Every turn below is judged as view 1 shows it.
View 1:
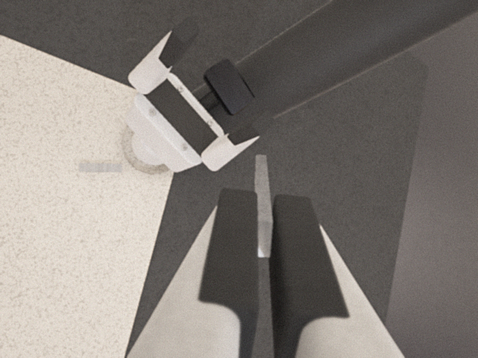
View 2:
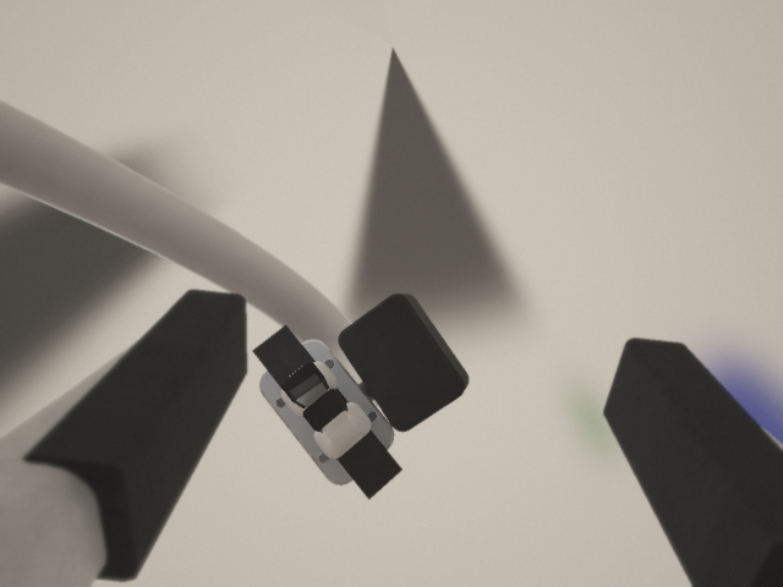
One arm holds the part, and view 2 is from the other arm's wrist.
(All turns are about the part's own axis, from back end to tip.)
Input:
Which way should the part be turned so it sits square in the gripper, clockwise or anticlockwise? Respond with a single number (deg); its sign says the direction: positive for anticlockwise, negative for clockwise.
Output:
-4
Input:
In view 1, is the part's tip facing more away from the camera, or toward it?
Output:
away
